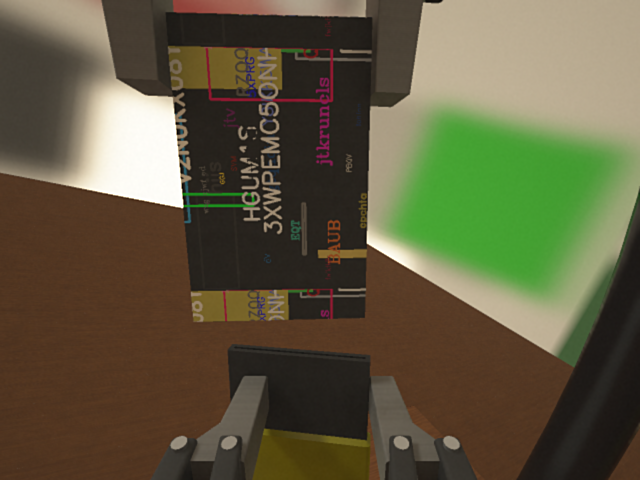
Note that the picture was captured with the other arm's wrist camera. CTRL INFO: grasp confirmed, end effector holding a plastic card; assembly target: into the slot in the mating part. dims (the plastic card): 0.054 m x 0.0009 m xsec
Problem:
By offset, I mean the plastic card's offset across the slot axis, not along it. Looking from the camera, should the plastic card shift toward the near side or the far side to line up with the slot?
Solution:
Far side

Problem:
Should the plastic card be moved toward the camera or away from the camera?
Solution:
away from the camera

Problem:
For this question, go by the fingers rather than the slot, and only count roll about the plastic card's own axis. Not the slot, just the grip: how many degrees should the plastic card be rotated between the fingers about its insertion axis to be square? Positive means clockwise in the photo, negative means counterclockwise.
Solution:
-4°

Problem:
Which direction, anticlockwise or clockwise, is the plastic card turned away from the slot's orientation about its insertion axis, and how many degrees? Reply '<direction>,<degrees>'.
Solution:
anticlockwise,11

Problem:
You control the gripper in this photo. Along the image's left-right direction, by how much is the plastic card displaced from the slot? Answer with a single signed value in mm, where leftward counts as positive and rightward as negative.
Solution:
+6.0 mm
